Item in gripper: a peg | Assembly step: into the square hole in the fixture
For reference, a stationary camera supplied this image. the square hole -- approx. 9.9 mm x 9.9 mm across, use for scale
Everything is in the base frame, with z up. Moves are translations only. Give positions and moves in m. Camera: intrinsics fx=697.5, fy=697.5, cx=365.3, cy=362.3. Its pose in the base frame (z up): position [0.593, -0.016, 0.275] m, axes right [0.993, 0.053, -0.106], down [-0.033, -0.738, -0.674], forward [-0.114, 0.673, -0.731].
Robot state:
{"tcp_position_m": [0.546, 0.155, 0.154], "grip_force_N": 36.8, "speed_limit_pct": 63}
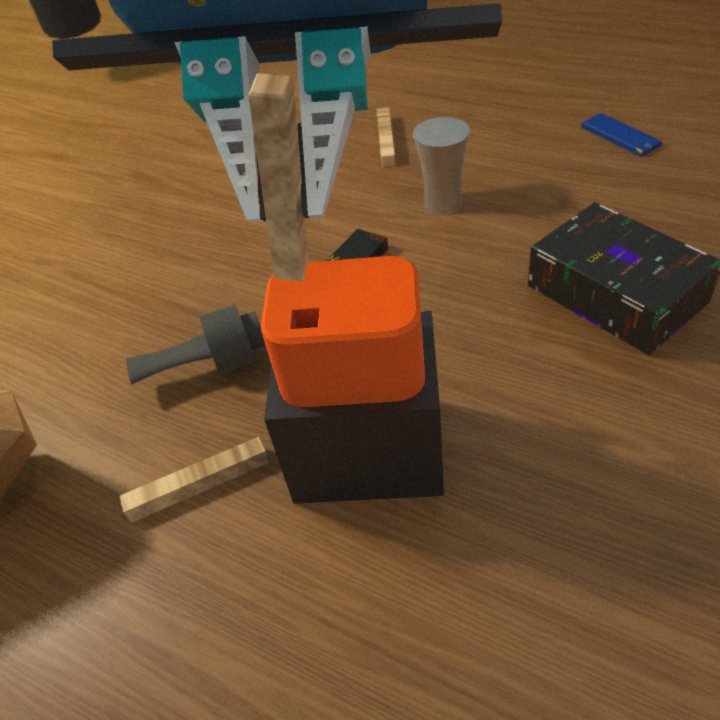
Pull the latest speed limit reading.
63%
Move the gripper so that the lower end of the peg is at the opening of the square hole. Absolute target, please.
[0.546, 0.158, 0.129]
